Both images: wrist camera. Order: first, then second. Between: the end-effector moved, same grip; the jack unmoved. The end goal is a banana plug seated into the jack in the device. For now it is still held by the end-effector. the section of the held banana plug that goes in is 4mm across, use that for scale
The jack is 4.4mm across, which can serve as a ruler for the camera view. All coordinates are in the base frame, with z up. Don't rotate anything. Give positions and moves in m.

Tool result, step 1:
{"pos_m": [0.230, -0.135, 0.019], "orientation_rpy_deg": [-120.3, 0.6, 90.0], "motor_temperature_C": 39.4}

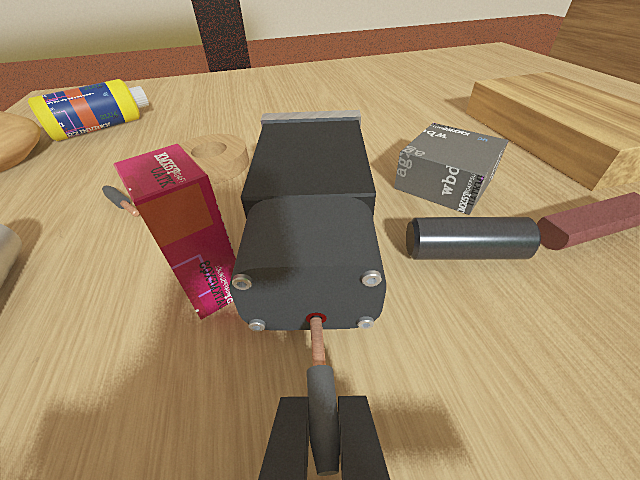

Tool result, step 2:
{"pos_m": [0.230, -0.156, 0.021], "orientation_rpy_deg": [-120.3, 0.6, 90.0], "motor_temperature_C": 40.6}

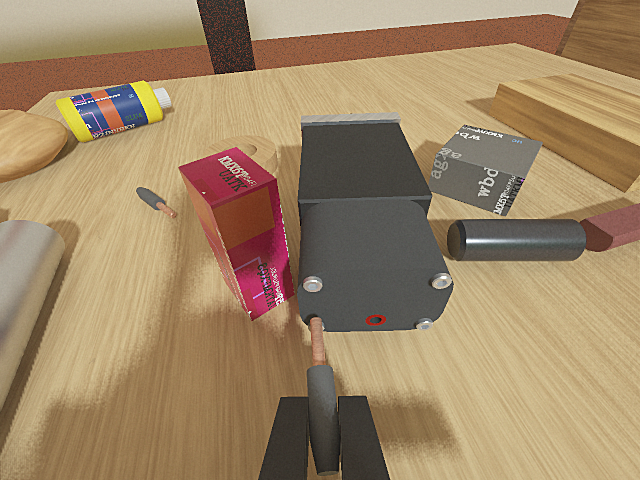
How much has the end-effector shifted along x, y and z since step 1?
[0.000, -0.021, 0.002]
